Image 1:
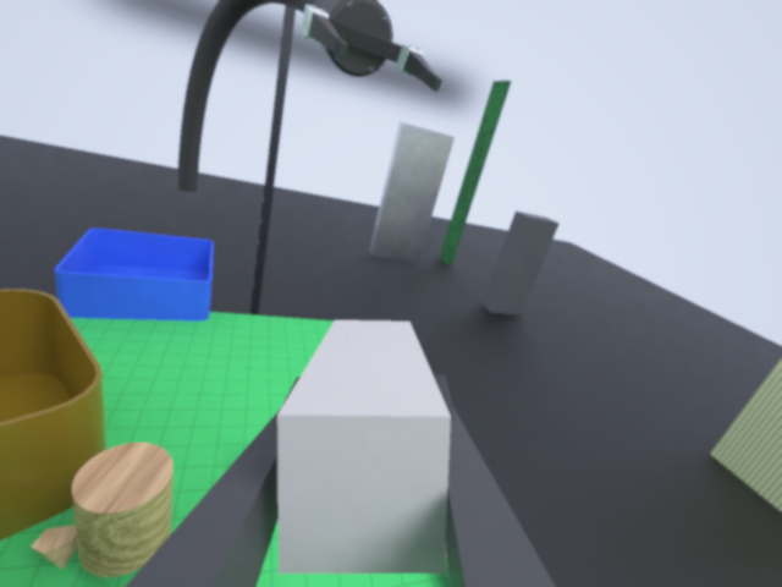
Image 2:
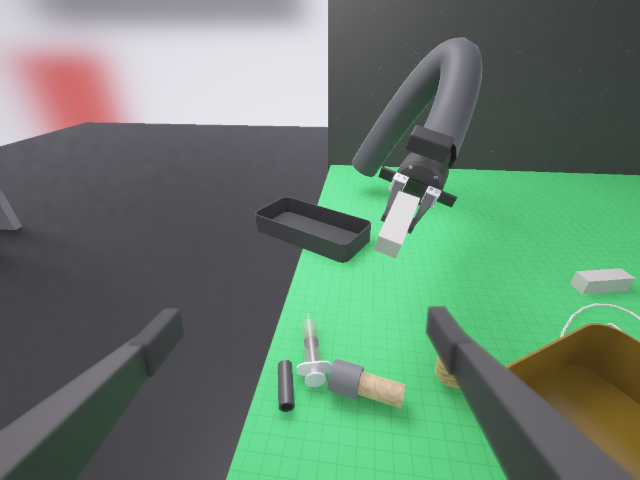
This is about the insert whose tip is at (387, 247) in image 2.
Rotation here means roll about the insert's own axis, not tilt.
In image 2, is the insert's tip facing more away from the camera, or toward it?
Toward
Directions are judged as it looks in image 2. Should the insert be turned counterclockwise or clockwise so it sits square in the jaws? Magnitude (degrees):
2.4° clockwise
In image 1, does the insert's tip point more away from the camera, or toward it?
Away
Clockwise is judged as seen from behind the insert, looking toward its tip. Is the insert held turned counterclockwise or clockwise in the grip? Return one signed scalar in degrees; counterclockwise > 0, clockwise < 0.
-2.4
